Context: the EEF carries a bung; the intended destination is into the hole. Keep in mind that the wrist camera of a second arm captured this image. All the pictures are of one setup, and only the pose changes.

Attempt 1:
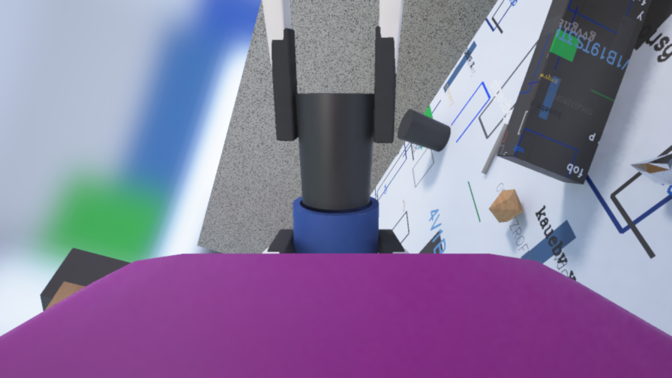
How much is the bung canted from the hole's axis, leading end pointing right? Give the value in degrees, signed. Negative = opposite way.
0
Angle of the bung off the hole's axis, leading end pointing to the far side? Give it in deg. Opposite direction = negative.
0
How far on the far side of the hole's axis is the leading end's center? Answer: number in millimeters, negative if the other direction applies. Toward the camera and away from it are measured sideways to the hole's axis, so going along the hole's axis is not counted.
0
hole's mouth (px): (335, 202)
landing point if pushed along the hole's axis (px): (335, 202)

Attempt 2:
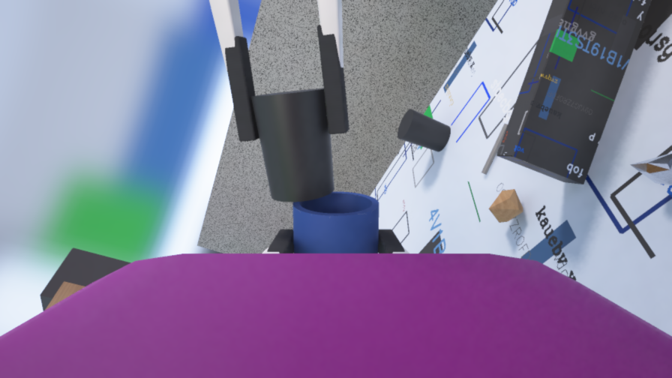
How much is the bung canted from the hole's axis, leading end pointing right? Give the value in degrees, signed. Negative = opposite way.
+6
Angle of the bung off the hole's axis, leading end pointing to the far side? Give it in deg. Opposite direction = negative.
+1
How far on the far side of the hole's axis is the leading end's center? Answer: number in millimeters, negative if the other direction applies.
+12
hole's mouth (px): (335, 202)
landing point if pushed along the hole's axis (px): (302, 195)
